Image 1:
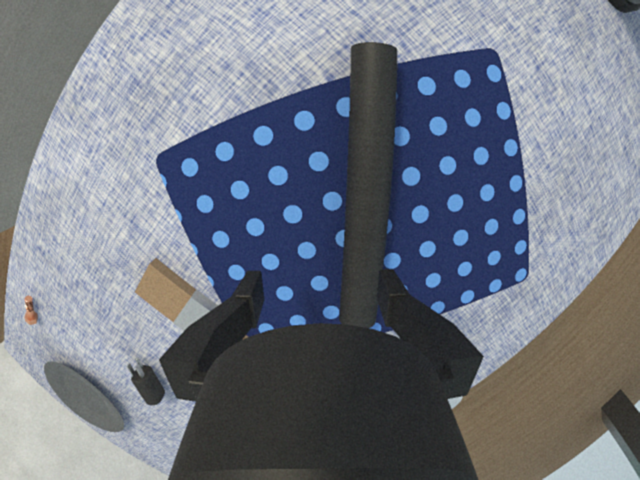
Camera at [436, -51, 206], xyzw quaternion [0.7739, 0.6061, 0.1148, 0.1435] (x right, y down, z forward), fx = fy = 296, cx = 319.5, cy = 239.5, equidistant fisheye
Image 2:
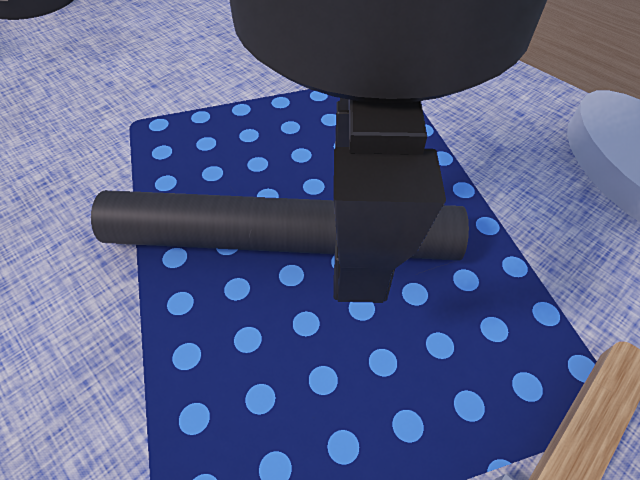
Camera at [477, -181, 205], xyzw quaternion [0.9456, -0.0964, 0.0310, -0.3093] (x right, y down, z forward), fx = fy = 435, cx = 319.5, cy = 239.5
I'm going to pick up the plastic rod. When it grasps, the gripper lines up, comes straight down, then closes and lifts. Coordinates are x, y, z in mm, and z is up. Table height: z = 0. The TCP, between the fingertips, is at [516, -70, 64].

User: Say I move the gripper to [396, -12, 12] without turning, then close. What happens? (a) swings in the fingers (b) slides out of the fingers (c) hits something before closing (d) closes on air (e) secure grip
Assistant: e

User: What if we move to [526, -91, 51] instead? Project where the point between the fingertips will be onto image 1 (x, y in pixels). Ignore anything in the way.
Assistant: [291, 295]

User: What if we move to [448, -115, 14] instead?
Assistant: [231, 174]

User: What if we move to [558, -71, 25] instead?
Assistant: [332, 307]

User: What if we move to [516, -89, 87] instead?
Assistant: [283, 316]

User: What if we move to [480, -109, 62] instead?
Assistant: [235, 242]

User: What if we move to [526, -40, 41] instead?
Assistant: [370, 270]

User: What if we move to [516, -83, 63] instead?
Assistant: [299, 289]
